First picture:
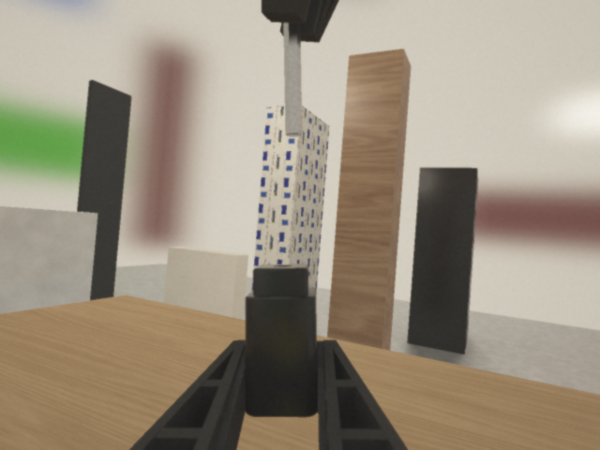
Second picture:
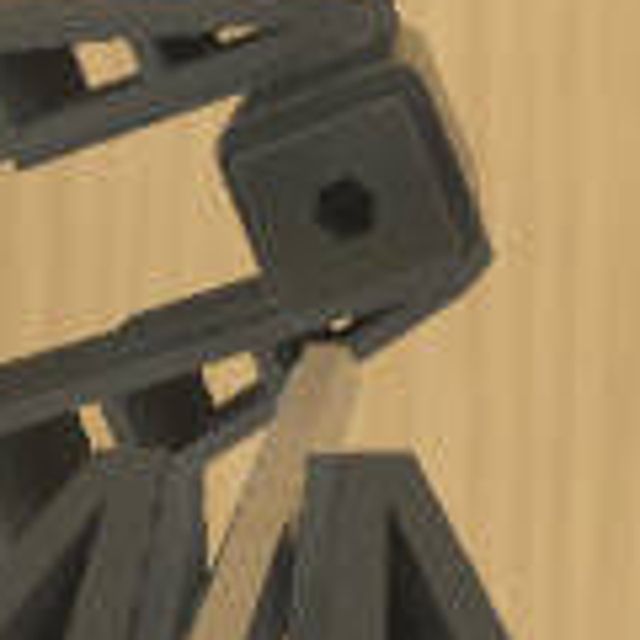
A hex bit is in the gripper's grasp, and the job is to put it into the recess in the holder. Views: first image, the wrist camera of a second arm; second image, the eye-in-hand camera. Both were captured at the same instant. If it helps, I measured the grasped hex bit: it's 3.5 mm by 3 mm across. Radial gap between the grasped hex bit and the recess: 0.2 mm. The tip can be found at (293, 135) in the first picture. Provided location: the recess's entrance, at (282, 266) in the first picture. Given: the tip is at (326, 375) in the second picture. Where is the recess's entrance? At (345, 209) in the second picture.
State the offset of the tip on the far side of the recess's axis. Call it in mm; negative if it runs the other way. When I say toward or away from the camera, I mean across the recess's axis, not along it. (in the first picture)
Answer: -1.1

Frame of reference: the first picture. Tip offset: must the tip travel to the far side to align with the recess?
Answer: Yes

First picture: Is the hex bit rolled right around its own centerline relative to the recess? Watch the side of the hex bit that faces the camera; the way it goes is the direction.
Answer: No

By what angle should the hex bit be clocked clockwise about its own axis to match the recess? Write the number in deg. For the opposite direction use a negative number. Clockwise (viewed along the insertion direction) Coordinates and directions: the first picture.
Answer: -21

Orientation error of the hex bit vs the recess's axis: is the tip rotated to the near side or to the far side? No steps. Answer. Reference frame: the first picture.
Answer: Far side

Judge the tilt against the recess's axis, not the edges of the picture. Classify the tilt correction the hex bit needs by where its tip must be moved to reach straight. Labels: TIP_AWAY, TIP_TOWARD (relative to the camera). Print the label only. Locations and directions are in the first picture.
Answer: TIP_TOWARD

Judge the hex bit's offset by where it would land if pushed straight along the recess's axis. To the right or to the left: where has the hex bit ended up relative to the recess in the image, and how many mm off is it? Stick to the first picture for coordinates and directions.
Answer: To the right, 2.6 mm

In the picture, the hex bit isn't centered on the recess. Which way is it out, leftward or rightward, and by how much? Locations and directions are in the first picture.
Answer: Rightward, 2.6 mm

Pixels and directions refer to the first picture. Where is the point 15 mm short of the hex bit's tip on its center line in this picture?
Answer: (292, 62)

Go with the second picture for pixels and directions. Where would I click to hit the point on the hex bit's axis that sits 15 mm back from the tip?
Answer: (289, 479)

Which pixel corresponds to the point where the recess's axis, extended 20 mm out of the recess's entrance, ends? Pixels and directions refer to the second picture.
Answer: (330, 284)

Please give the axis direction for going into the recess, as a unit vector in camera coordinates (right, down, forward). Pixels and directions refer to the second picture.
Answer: [0.05, -0.01, 1.00]

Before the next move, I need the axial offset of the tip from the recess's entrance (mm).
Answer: 26.7 mm

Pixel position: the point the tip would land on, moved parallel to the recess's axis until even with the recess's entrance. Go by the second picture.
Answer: (347, 256)

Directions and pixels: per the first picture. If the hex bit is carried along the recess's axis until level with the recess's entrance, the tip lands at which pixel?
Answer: (295, 266)
